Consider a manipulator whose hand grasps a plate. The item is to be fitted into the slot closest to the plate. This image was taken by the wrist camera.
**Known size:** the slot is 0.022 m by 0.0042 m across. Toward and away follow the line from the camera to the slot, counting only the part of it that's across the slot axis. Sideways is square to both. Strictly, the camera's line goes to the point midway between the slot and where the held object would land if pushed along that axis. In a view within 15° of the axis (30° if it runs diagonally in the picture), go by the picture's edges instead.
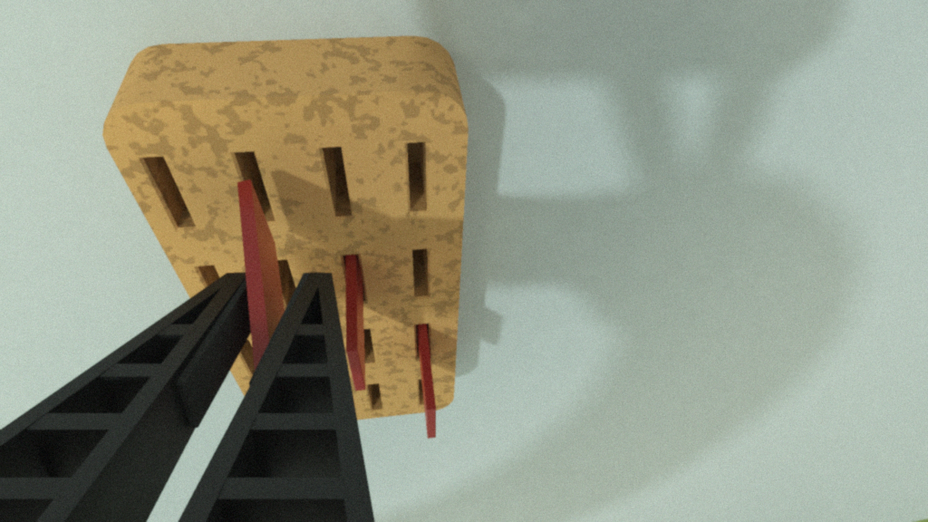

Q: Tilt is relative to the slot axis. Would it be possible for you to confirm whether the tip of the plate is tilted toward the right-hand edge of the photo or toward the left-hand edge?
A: It is tilted toward the left-hand edge.

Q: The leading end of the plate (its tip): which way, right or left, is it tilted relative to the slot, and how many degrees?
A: Left, 9°

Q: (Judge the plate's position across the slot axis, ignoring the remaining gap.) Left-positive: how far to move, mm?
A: 1.0 mm

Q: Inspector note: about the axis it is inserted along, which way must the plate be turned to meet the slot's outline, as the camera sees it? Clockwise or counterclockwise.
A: clockwise

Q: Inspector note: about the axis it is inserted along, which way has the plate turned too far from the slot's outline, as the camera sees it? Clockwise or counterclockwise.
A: counterclockwise

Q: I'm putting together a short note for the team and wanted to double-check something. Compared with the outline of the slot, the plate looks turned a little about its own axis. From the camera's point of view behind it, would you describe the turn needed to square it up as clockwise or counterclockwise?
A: Clockwise
